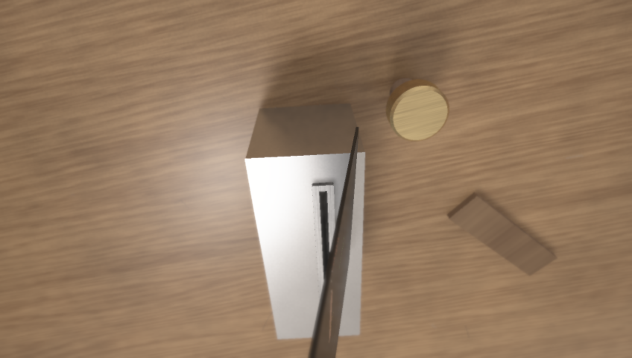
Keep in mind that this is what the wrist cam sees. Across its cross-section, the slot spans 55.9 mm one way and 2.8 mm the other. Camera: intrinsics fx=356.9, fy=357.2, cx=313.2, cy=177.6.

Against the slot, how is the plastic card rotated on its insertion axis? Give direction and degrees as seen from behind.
Clockwise 3°
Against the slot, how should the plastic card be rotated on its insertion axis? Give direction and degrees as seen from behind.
Anticlockwise 3°
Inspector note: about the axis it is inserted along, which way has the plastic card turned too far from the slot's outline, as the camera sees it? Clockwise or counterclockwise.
clockwise
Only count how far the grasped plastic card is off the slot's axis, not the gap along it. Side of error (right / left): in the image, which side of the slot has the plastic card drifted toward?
Right
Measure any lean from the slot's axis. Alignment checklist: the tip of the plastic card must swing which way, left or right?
left
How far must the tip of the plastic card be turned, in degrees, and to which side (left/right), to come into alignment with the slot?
12 degrees, left
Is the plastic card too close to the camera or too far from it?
Too close
